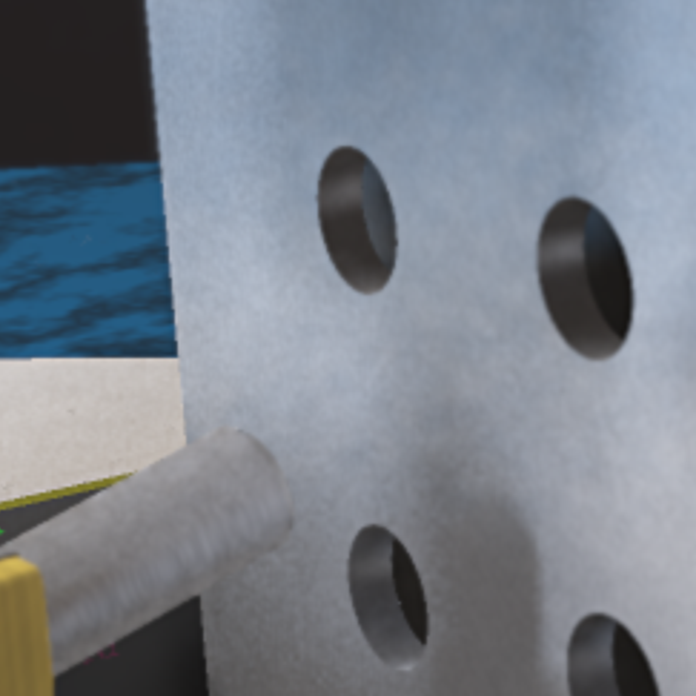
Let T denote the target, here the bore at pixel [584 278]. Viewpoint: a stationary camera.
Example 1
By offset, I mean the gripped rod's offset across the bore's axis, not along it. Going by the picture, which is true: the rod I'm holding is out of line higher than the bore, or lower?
lower

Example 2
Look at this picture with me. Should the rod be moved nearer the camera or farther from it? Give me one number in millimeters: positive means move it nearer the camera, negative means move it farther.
+17.3 mm

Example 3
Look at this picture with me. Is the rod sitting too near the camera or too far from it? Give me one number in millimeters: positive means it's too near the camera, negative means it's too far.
-17.3 mm

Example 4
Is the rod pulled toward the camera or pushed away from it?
pushed

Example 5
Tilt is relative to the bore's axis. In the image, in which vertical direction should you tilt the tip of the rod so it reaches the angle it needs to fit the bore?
Down

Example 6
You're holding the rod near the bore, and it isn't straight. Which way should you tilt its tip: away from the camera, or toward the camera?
away

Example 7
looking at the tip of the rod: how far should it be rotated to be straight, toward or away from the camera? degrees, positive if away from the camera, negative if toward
+5.2°
